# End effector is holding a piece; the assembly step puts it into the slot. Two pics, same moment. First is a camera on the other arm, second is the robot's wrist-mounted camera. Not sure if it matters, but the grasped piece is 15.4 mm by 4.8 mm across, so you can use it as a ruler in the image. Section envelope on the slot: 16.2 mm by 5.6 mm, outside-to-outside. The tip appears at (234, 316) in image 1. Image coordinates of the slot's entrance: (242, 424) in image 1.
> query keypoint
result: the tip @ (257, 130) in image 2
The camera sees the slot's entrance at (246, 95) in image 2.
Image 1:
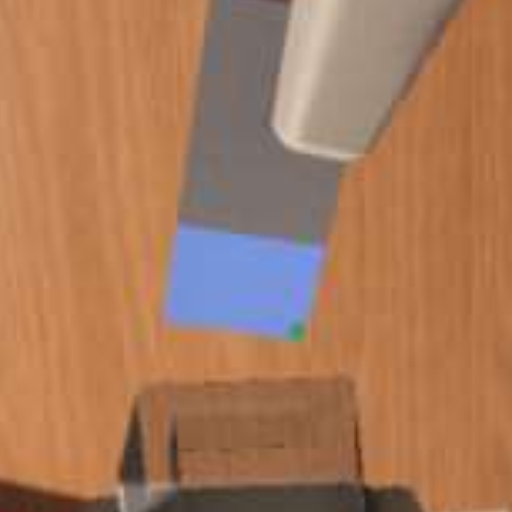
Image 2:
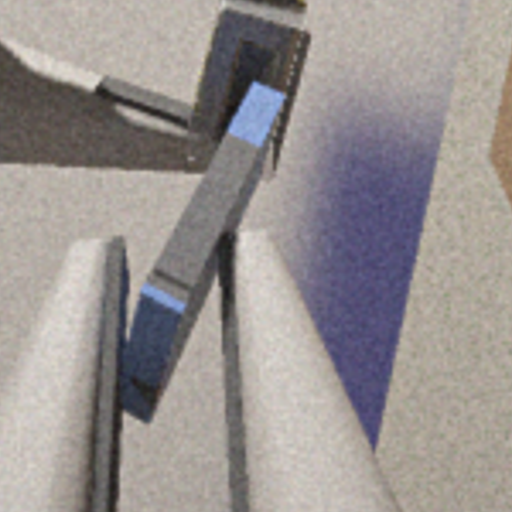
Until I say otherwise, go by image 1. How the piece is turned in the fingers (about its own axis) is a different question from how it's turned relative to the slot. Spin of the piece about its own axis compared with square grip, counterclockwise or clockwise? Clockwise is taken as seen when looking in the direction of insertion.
clockwise
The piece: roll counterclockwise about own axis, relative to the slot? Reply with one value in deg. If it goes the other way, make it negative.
-1
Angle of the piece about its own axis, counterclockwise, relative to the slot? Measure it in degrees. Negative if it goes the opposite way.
-1
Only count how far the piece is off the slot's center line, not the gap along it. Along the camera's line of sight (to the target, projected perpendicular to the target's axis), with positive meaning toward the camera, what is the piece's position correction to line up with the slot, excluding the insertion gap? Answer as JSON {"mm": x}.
{"mm": 2.0}
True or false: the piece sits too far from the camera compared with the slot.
True
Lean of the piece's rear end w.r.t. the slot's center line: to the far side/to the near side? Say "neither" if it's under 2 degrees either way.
near side
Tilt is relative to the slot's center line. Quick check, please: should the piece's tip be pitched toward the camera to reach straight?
Yes
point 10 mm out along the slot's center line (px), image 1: (236, 349)
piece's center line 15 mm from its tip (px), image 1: (254, 213)
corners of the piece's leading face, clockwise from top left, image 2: (255, 81), (285, 93), (260, 179), (231, 166)
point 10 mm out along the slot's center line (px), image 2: (245, 120)
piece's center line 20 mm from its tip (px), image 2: (217, 212)
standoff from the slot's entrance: 12.8 mm
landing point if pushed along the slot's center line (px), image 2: (258, 98)
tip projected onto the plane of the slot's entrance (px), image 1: (241, 412)
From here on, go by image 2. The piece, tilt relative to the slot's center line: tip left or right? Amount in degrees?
15 degrees right
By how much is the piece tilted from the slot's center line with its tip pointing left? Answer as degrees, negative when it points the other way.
-15
